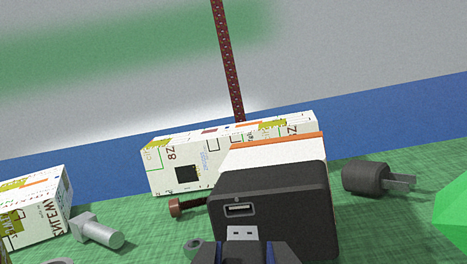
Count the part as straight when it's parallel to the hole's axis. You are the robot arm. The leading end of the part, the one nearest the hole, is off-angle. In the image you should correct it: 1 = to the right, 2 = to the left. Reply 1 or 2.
1
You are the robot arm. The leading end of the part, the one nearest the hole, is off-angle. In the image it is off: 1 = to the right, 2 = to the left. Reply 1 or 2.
2
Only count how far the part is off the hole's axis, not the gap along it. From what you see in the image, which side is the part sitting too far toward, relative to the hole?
The right
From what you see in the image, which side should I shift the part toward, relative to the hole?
The left
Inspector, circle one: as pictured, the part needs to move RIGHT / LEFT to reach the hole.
Left
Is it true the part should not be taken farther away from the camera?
No
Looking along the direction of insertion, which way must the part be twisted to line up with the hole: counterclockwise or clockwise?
counterclockwise
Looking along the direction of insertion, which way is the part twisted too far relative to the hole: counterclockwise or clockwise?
clockwise
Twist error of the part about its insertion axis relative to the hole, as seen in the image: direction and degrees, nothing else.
clockwise 12°
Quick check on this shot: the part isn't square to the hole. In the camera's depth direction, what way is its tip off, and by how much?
Away from the camera, 4°
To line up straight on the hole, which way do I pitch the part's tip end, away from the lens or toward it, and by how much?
Toward the lens, 4°
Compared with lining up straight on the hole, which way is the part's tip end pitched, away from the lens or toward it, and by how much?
Away from the lens, 4°
